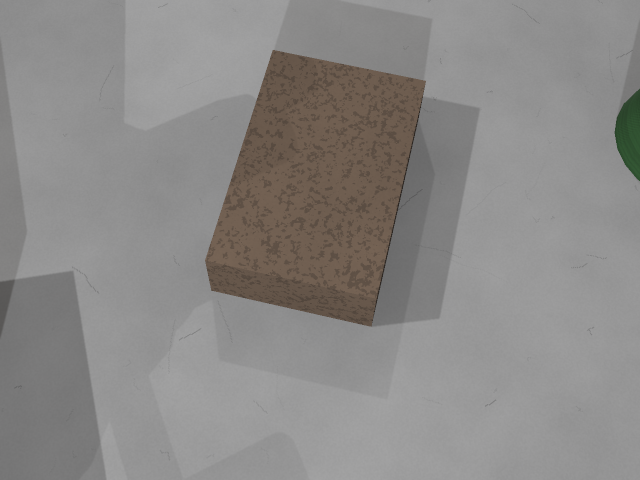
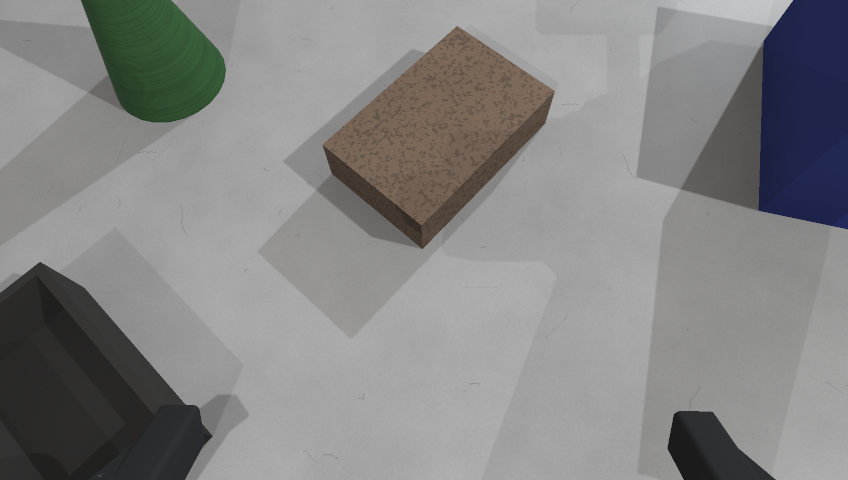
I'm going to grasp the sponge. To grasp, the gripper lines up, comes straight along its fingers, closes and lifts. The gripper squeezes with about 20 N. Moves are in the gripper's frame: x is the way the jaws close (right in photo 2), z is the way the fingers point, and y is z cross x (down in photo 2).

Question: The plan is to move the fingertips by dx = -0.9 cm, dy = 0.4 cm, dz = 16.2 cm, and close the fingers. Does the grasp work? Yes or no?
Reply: No
